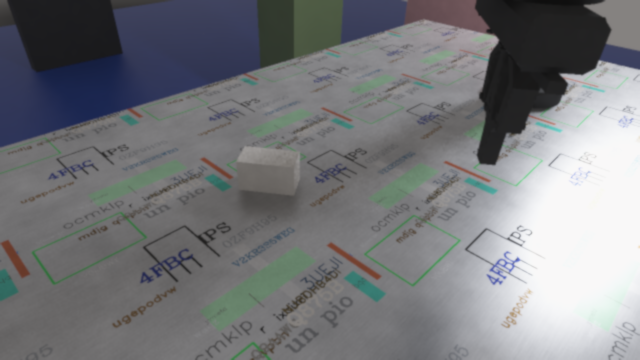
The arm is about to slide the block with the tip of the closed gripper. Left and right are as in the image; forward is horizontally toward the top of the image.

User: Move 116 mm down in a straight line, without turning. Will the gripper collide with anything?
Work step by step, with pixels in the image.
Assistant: Path of the gripper's tip: (485, 160) to (449, 283)
Height above the table: 78 mm to -38 mm
After 79 mm, a finger hits the table at (453, 248).
Answer: Yes.
